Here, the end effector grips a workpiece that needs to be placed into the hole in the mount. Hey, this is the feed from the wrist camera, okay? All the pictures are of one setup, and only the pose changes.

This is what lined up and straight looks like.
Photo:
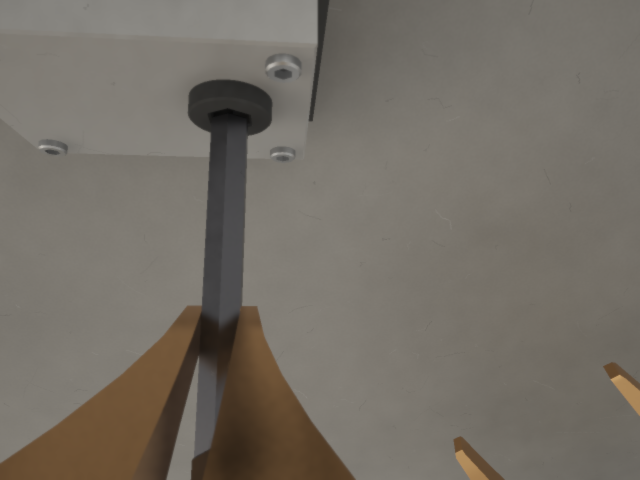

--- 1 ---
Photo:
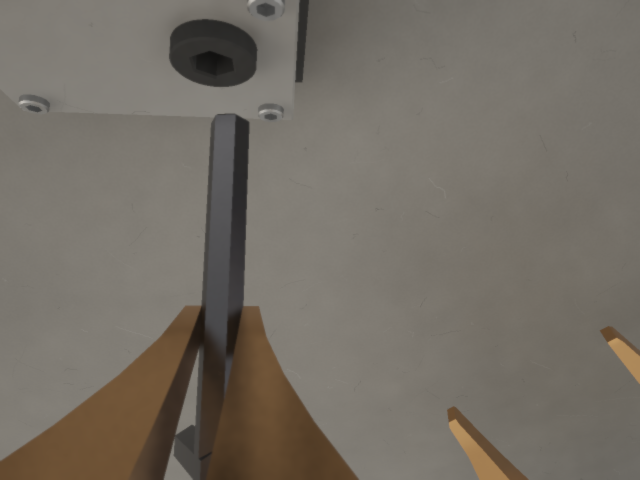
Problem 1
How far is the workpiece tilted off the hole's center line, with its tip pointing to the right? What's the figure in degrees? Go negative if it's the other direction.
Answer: 0

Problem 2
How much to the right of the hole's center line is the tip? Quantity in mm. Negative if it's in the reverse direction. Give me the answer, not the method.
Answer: +3.7

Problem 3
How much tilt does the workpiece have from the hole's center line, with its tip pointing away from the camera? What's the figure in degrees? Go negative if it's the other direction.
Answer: 0

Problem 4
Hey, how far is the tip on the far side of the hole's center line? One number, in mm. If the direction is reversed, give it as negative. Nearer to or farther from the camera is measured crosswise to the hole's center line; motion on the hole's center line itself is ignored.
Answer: +4.4

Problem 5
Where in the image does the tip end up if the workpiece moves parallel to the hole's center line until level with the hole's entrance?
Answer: (232, 80)

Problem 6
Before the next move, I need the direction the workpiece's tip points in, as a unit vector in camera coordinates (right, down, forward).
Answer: [0.00, -0.98, 0.22]

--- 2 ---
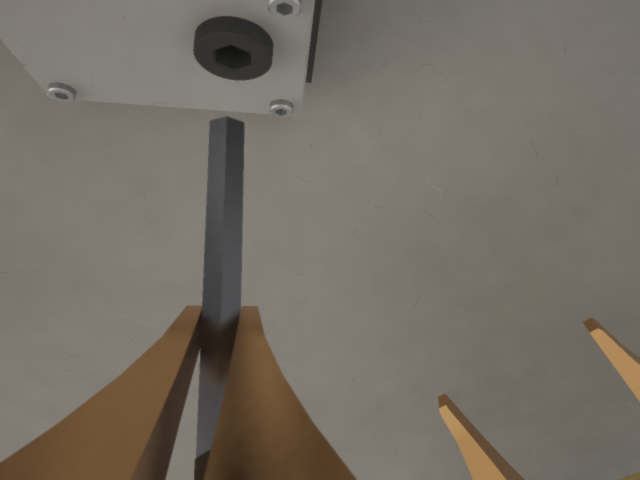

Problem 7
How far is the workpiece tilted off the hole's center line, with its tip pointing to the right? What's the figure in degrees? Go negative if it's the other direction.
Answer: -3

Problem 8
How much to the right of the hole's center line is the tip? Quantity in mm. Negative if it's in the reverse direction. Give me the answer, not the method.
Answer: 0.0

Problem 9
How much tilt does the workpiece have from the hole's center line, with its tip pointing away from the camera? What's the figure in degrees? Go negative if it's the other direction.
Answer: +2

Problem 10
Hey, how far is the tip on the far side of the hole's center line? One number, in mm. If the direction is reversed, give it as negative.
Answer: -0.1

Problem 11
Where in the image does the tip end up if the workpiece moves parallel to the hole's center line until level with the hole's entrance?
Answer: (233, 59)

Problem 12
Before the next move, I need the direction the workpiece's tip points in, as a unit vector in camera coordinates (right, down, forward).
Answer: [-0.02, -0.96, 0.27]

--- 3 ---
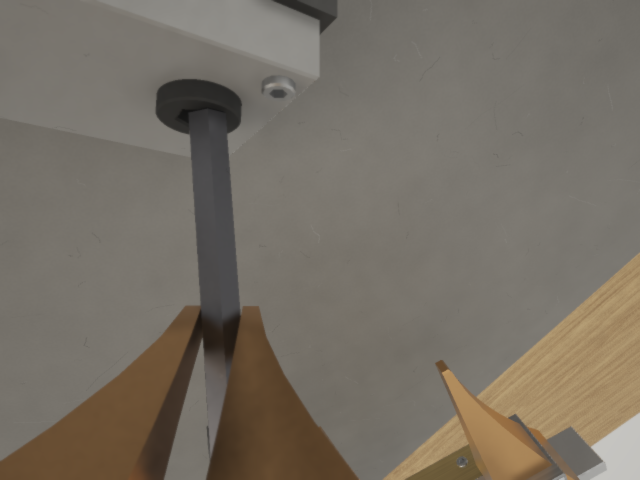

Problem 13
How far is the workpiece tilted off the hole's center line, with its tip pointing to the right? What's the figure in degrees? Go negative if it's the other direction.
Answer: -7

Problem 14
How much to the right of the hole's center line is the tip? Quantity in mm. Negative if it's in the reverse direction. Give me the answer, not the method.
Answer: +1.4

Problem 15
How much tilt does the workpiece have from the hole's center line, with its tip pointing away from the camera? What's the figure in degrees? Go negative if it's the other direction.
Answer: -4

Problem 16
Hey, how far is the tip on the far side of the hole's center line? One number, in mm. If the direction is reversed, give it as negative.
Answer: -3.7

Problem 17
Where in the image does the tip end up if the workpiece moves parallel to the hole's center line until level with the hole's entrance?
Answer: (207, 111)

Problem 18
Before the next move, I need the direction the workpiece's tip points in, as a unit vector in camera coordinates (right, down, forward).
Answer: [-0.10, -0.99, 0.13]

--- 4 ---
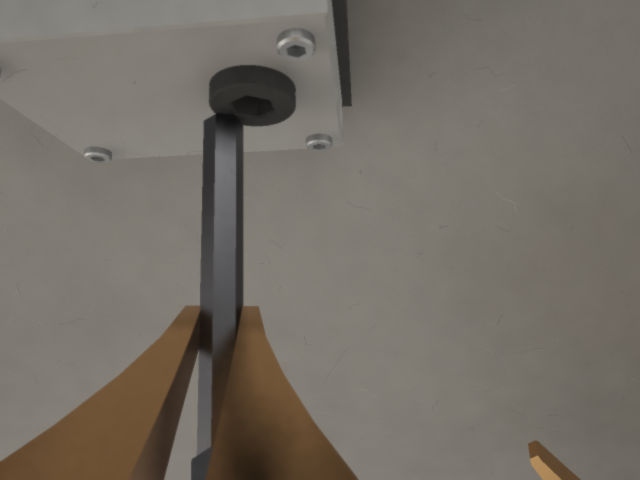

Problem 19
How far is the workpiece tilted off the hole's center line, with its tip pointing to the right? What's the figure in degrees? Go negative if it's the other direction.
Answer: -1

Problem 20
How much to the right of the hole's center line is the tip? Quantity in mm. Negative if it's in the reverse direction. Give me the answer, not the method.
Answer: -5.4

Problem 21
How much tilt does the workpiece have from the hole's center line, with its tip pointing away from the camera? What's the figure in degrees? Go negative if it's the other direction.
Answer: 0

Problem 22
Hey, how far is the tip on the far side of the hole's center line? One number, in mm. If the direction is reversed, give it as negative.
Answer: +4.9

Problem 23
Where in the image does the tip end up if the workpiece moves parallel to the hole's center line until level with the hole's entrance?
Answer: (223, 118)

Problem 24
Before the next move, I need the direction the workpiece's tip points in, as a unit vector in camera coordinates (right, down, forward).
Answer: [-0.03, -0.97, 0.22]

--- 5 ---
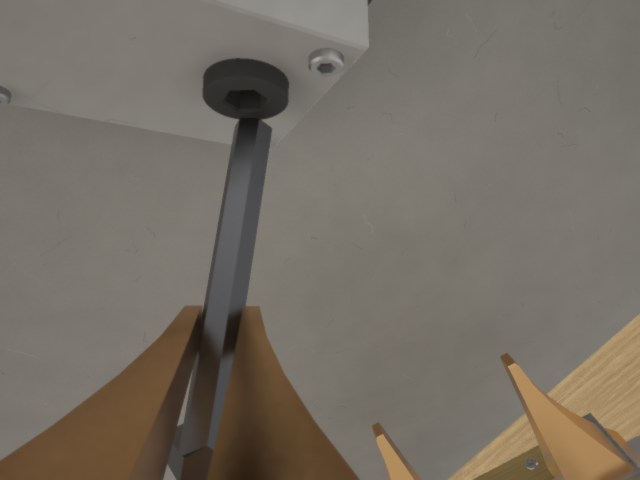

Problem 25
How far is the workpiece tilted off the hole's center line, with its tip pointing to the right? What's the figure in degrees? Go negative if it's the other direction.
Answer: +7

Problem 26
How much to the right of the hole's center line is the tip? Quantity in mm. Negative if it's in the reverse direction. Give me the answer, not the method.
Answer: +1.7

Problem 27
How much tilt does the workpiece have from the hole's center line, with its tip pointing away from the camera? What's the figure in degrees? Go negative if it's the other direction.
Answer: +1

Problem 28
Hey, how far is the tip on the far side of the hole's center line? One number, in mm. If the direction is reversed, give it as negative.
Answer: +4.7

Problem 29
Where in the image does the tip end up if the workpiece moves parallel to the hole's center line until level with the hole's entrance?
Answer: (254, 113)

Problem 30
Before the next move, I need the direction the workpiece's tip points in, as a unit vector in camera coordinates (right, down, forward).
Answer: [0.11, -0.96, 0.26]

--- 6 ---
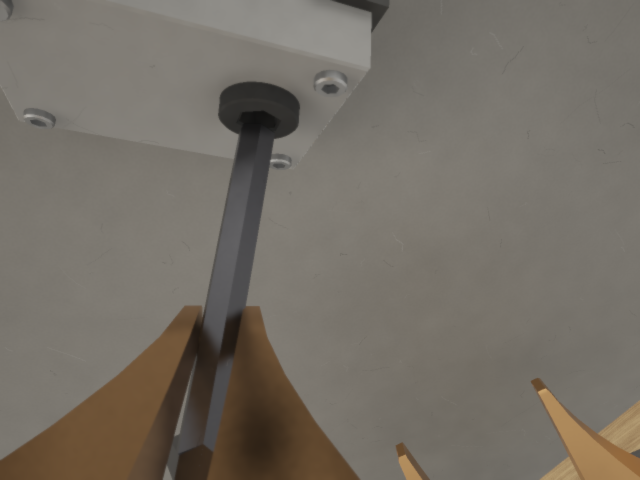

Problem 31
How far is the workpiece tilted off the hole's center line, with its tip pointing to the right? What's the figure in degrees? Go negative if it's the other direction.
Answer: +5

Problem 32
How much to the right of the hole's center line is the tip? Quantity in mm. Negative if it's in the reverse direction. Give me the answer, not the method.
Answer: -0.1

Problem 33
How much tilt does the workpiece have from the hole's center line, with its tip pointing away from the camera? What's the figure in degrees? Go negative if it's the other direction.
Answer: +3

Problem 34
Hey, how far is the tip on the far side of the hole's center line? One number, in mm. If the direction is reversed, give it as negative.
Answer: +1.7

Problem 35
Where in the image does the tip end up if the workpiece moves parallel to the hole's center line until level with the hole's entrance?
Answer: (257, 125)

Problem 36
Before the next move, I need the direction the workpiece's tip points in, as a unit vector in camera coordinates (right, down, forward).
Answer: [0.12, -0.94, 0.33]

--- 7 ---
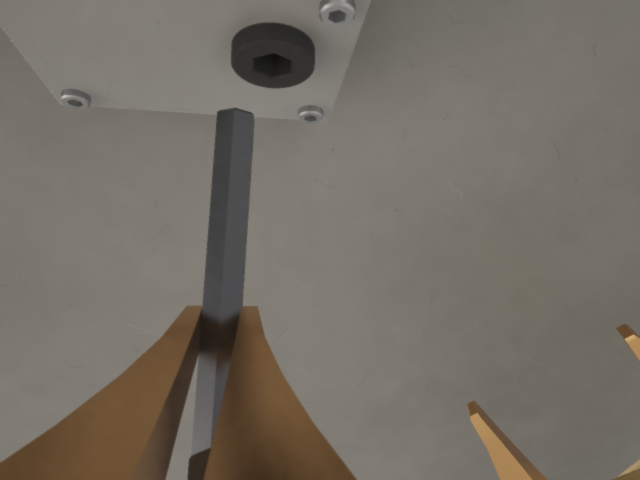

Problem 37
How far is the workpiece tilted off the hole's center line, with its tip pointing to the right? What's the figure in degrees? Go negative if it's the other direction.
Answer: +2

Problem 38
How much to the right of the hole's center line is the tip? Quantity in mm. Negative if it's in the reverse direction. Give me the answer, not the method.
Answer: -6.7

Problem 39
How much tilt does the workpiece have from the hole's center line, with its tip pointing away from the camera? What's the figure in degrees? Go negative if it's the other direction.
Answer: -5

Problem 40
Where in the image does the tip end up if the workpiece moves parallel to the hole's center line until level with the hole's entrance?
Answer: (238, 67)

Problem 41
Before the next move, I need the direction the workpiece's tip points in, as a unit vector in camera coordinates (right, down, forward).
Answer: [0.04, -0.99, 0.14]
